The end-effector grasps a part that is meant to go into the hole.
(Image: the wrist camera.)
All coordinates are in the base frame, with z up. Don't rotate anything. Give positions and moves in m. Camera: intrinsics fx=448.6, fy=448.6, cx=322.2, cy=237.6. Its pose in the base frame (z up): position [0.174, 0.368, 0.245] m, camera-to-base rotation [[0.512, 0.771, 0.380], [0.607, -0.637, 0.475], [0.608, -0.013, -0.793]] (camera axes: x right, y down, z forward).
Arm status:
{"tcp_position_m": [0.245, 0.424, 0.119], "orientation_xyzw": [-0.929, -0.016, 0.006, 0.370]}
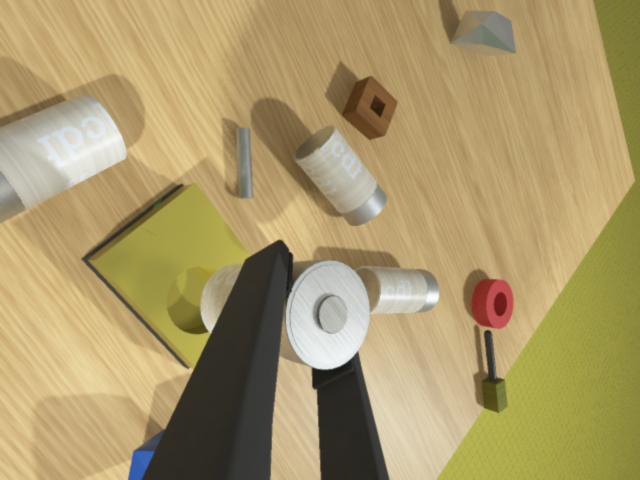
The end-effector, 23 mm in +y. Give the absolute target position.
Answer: [0.245, 0.447, 0.119]
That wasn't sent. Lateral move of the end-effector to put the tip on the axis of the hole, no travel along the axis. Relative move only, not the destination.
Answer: [0.006, 0.001, 0.000]
